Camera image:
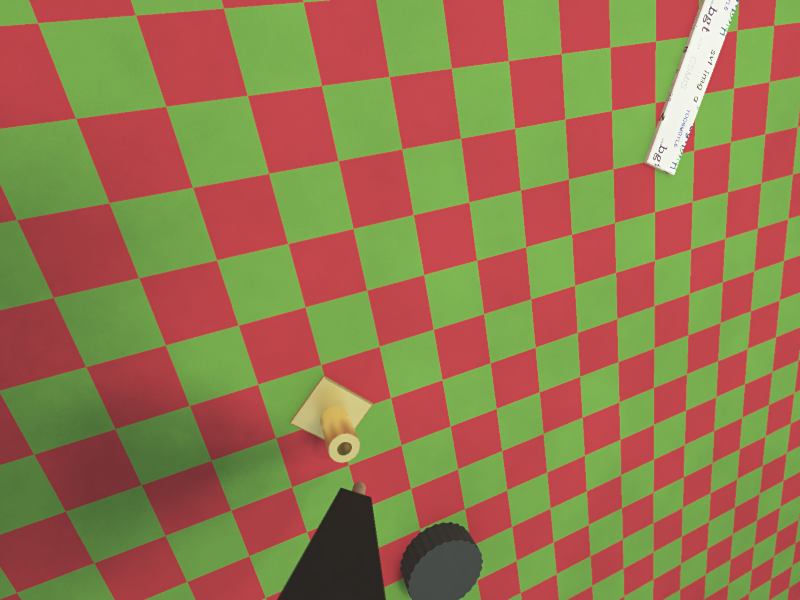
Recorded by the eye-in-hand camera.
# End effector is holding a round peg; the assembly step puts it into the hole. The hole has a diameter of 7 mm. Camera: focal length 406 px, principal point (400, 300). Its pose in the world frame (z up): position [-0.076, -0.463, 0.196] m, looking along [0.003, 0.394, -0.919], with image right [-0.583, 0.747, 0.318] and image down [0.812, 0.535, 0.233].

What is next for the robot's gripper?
Swing the round peg's back end 14° to the right and 19° further from the camera, pivoting on its leading end. Move the round peg 1 mm to the left and 2 mm nearer to the camera. Then guide it straight in.
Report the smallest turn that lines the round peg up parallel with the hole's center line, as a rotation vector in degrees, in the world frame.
[-23, 0, 0]
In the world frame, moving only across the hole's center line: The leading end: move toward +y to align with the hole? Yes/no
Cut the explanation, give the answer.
no
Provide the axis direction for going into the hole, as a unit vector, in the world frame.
[0.00, 0.00, -1.00]
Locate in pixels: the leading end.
(359, 487)
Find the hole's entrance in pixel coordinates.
(344, 448)
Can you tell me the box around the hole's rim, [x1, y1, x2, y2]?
[337, 441, 351, 455]
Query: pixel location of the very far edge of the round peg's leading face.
(360, 493)
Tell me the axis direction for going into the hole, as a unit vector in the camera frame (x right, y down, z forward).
[-0.32, -0.23, 0.92]
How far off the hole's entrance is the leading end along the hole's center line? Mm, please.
25 mm
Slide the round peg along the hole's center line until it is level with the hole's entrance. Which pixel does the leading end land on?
(347, 452)
